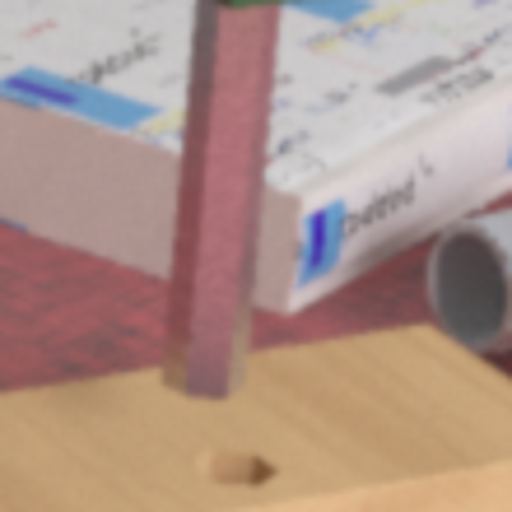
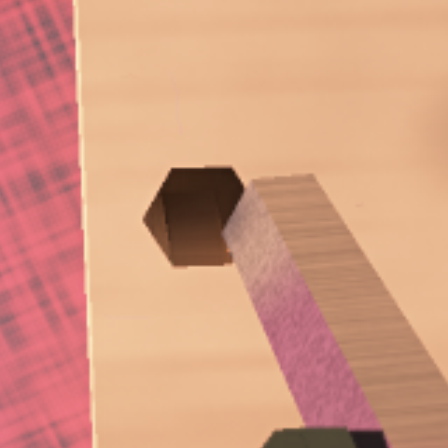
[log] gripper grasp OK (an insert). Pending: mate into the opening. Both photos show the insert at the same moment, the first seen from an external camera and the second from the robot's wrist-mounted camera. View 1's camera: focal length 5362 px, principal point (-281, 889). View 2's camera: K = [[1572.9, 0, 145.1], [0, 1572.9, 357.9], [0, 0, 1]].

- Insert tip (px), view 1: (202, 386)
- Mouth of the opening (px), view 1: (235, 468)
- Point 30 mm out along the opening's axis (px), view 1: (266, 239)
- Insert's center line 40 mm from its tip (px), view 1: (232, 69)
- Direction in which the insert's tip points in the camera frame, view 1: [-0.05, 0.89, 0.45]
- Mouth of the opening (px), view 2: (202, 217)
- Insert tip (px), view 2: (282, 226)
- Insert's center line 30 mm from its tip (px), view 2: (366, 382)
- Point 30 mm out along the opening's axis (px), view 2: (233, 360)
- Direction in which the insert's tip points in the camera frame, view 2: [-0.11, -0.42, 0.90]
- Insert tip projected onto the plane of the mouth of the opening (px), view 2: (270, 192)
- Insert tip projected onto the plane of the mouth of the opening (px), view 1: (194, 450)

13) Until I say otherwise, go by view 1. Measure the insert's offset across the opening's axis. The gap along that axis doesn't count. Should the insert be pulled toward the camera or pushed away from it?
pulled

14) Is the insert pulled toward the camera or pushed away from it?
pushed

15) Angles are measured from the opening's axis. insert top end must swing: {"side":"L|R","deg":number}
{"side":"R","deg":2}

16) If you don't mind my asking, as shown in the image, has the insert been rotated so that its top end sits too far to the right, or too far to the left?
Its top end sits 2° too far to the left.

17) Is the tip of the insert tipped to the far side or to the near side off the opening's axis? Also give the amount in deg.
Near side, 3°

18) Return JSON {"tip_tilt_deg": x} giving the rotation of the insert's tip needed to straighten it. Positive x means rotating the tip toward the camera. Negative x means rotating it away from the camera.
{"tip_tilt_deg": -3}

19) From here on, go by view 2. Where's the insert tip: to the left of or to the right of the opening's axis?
Right

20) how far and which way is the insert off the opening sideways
6.4 mm right
